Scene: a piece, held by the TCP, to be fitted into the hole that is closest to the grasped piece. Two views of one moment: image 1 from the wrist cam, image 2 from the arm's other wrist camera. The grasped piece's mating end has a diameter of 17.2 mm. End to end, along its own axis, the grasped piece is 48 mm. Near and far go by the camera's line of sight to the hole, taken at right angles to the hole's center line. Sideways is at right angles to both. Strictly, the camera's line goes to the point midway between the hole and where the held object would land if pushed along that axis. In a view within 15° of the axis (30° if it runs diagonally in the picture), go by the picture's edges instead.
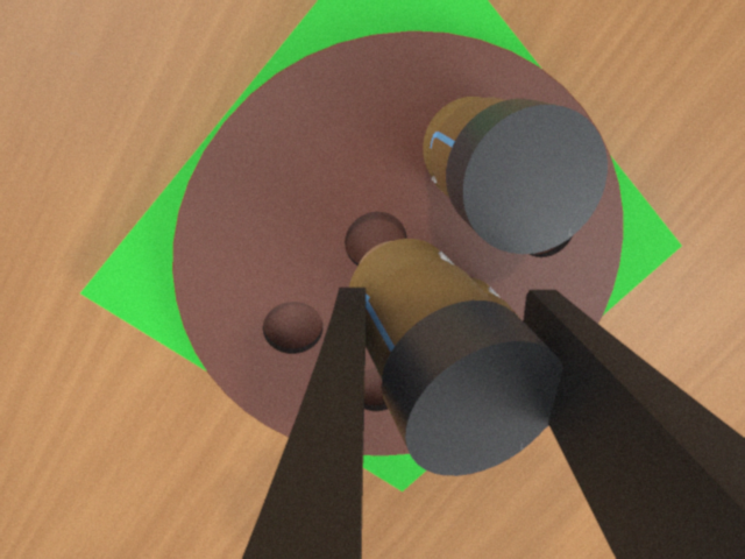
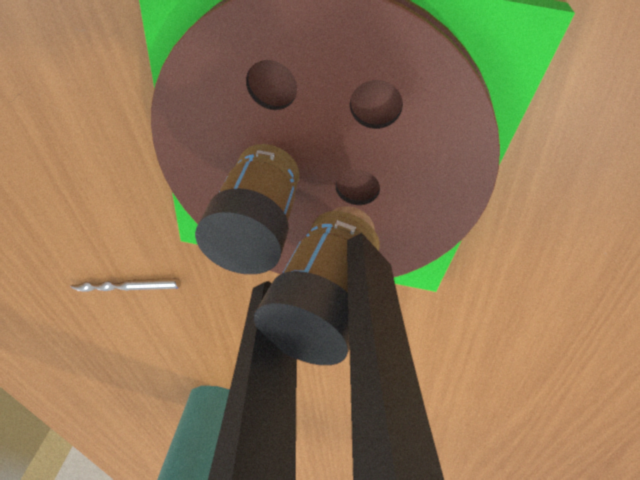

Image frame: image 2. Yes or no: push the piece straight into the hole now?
No. Swing the piece's tail end 11.1° to the right, pivoting on its tip. Then slide it straight in.
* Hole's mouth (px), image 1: (376, 241)
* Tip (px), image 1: (389, 271)
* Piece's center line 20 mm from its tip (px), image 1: (421, 317)
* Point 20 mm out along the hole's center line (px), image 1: (388, 270)
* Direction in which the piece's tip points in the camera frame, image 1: [-0.31, -0.49, 0.82]
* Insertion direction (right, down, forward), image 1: [-0.14, -0.41, 0.90]
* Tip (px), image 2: (351, 224)
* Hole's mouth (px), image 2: (357, 188)
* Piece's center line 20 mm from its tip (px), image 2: (332, 264)
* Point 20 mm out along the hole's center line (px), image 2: (351, 223)
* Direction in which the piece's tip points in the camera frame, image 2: [0.35, -0.68, 0.65]
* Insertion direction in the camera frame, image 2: [0.16, -0.70, 0.70]
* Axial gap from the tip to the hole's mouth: 20.7 mm
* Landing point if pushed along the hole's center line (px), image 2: (357, 188)
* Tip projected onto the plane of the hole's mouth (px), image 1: (376, 241)

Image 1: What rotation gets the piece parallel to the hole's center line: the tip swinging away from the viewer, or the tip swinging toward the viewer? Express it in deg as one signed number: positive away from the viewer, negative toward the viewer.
9.1

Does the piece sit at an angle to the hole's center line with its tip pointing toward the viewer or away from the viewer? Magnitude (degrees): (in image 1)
9.1° toward
